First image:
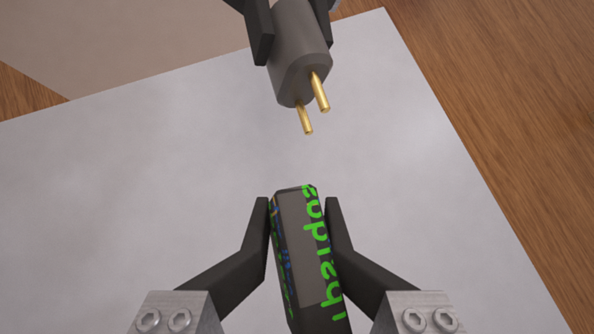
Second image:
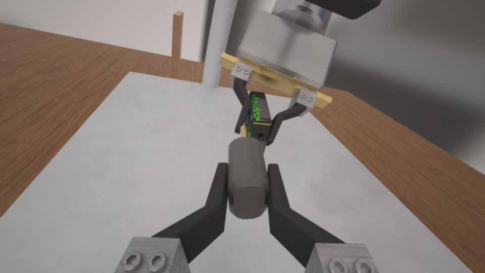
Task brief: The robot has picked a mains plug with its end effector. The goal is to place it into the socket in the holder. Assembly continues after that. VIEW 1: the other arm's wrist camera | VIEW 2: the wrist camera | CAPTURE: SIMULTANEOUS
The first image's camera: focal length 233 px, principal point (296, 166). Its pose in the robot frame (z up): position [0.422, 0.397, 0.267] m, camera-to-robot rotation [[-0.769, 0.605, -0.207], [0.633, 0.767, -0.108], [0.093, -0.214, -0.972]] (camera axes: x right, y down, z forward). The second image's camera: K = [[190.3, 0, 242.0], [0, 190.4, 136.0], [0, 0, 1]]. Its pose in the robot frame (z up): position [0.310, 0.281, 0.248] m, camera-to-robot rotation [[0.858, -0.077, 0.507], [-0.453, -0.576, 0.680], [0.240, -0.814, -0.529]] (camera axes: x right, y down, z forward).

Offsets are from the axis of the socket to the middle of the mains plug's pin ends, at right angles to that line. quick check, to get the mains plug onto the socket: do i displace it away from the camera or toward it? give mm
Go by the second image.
away from the camera, 27.0 mm
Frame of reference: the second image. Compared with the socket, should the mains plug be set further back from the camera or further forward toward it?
Further back
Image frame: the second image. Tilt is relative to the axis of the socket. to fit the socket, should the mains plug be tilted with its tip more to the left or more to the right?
right
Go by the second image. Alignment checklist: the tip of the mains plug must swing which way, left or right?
right
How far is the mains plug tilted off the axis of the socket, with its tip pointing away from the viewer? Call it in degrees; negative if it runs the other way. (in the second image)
-4
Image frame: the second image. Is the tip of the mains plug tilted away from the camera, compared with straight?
No
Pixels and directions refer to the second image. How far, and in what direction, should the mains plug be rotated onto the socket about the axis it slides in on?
8 degrees clockwise
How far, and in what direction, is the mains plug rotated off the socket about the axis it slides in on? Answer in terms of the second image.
8 degrees counterclockwise
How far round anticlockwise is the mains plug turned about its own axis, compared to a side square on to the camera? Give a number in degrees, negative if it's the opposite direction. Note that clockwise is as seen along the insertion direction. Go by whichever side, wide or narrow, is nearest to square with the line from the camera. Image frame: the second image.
-4
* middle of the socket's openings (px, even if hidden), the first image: (282, 197)
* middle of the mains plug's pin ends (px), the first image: (316, 123)
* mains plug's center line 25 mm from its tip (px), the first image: (300, 76)
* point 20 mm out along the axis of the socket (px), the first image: (274, 158)
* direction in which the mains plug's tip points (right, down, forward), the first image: [0.28, 0.92, -0.27]
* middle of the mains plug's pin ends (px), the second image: (243, 138)
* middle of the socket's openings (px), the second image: (258, 143)
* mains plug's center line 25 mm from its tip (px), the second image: (245, 162)
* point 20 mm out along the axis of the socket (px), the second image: (260, 158)
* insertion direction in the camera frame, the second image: [-0.01, -0.58, 0.81]
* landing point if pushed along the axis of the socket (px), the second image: (243, 120)
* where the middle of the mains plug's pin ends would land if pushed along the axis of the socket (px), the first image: (332, 180)
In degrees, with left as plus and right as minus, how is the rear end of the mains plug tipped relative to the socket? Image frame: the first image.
+4°
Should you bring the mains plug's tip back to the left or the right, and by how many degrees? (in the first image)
The left, 4°
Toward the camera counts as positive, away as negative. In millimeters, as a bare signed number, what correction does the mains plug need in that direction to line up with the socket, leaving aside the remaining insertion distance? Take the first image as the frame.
-18.3
